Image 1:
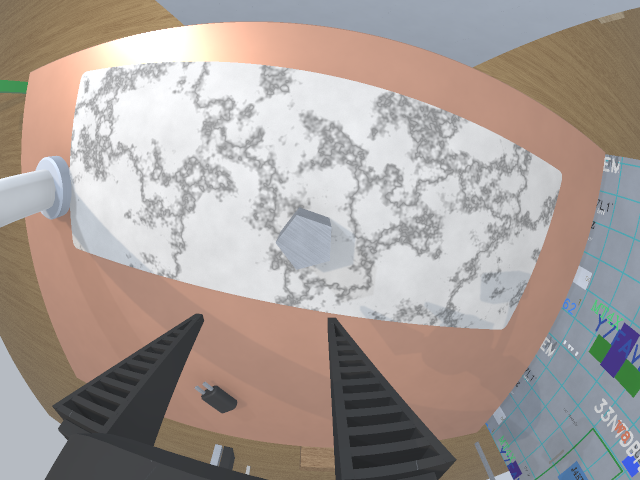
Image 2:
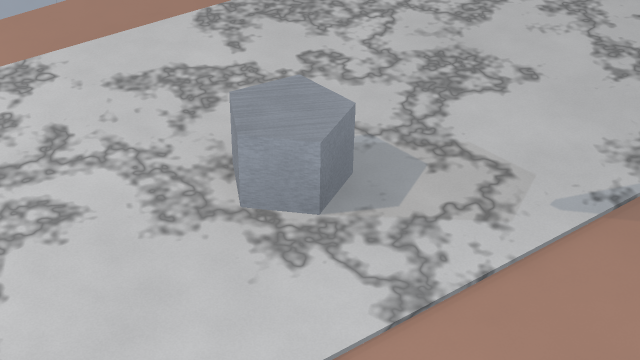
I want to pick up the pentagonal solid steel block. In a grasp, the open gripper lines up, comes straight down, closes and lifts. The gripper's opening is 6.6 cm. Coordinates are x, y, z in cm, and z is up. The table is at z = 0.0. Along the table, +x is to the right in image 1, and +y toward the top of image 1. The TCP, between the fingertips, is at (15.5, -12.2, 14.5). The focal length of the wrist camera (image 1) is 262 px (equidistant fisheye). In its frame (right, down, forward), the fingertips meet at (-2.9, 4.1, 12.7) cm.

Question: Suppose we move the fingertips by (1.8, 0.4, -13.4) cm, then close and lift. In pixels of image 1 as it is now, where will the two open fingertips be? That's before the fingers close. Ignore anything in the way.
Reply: (272, 235) and (339, 234)

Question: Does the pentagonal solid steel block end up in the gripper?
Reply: Yes
